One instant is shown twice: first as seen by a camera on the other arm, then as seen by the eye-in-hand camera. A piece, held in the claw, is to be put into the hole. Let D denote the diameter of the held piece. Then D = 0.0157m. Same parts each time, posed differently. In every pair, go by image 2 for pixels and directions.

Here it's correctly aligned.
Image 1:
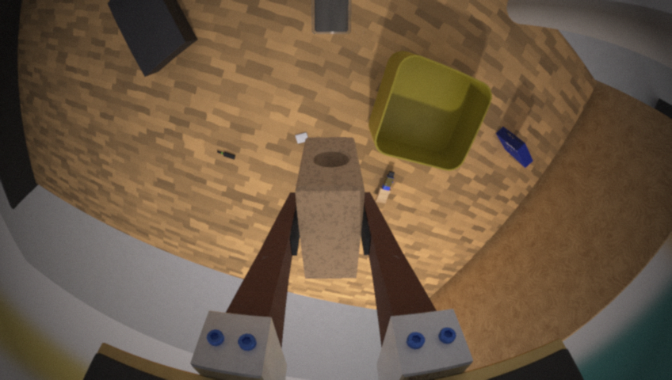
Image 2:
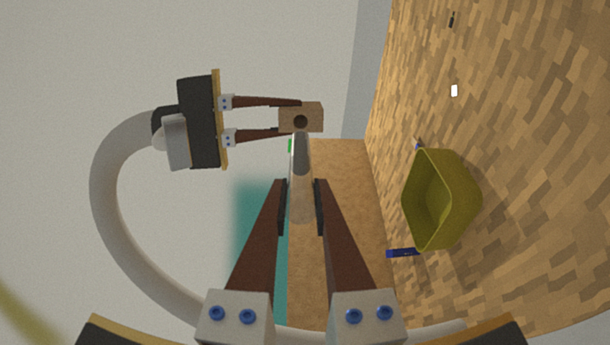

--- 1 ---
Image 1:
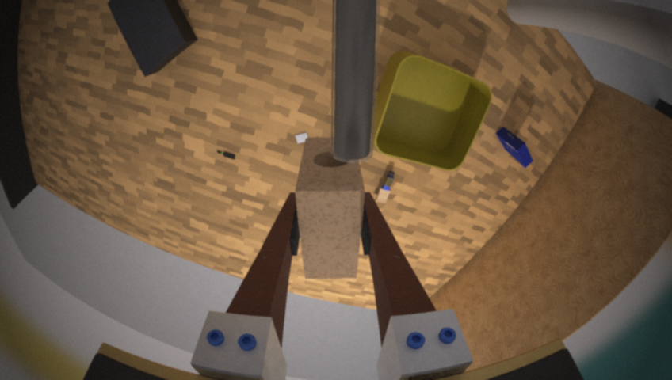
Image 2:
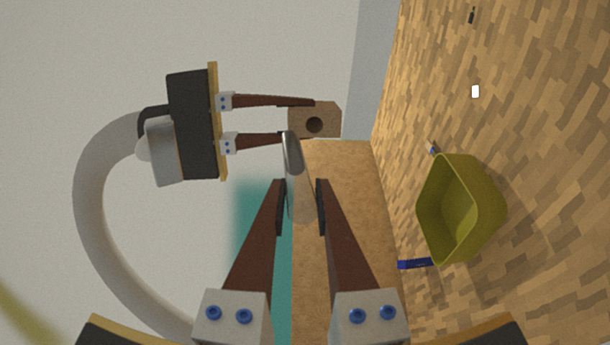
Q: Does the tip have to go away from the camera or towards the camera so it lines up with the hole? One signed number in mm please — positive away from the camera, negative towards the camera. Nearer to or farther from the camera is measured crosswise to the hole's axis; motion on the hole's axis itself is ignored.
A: -7

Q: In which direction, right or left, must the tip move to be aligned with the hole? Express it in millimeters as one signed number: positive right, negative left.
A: 23
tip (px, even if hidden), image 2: x=290, y=136
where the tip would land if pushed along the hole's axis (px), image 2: x=290, y=132

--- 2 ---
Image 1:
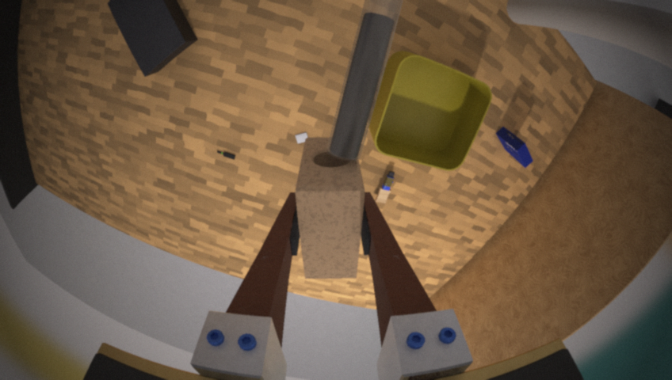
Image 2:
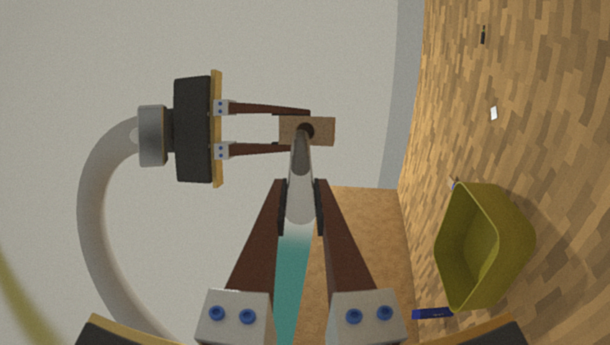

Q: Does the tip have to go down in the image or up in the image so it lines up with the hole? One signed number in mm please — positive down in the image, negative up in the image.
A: -5

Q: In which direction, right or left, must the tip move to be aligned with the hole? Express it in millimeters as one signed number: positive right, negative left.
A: 4
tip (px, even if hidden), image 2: x=300, y=137
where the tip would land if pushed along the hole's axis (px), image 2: x=301, y=137
